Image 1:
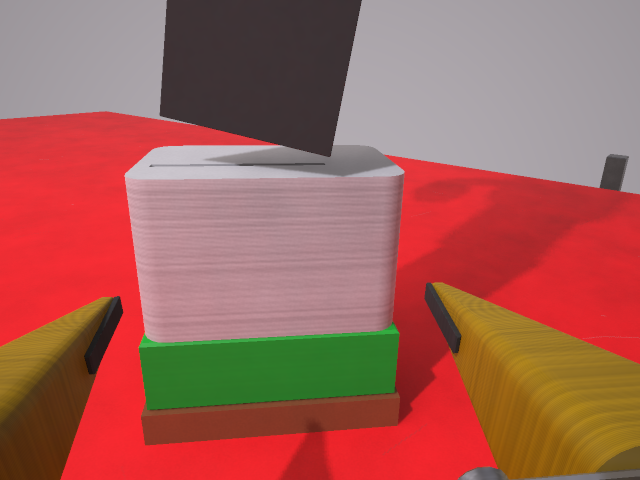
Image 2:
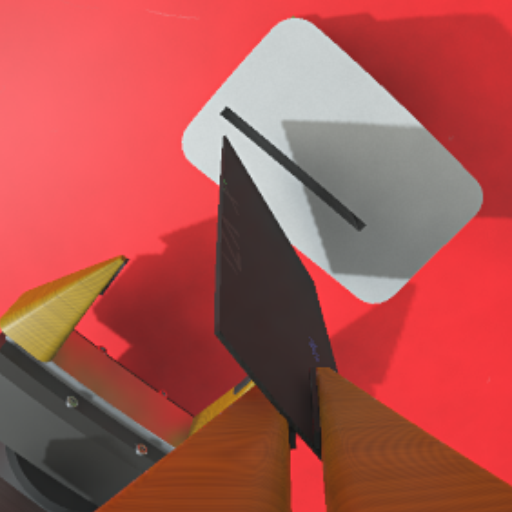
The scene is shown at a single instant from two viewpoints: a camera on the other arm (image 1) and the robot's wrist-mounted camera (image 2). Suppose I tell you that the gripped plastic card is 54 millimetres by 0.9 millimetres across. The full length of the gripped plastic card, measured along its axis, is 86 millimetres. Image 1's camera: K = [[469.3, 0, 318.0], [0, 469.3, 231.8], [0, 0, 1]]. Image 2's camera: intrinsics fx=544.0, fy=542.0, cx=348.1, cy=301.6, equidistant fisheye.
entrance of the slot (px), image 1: (239, 164)
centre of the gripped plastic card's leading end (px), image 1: (242, 135)
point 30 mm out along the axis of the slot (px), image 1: (235, 67)
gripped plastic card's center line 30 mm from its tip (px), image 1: (256, 26)
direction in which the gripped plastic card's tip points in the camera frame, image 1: [-0.19, 0.91, 0.36]
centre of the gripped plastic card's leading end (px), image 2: (271, 214)
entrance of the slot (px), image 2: (295, 170)
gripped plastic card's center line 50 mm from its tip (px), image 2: (288, 315)
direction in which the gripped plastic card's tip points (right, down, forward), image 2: [-0.19, -0.56, 0.81]
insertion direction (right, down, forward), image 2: [-0.10, -0.44, 0.89]
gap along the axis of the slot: 11.3 mm
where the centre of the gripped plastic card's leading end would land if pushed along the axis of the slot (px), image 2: (272, 203)
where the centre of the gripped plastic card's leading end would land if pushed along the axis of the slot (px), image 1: (244, 173)
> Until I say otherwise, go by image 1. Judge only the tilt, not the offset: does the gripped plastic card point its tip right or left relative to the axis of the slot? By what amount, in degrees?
left, 9 deg
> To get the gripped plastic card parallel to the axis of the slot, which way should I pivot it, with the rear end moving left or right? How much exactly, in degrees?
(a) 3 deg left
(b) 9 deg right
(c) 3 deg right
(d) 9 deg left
d
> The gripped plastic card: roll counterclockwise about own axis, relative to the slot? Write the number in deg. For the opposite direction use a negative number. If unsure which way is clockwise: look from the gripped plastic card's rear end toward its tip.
-21
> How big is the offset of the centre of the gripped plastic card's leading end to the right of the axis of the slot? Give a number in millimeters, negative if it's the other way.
1.3
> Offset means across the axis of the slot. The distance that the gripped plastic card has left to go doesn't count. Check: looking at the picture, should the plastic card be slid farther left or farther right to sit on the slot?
Farther left
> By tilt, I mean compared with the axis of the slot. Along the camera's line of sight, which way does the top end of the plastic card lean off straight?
Toward the camera
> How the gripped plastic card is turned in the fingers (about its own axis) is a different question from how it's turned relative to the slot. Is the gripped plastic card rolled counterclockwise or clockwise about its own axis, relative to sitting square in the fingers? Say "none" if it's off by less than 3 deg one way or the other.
counterclockwise
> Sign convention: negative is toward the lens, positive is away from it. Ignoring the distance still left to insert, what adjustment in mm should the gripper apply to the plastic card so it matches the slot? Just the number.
12.3
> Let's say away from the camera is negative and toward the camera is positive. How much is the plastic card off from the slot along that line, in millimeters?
+12.3 mm
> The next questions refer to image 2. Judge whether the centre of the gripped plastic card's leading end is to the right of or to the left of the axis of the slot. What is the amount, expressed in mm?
left, 7.1 mm
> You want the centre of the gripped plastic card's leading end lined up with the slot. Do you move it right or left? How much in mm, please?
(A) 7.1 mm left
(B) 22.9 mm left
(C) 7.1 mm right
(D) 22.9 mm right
C
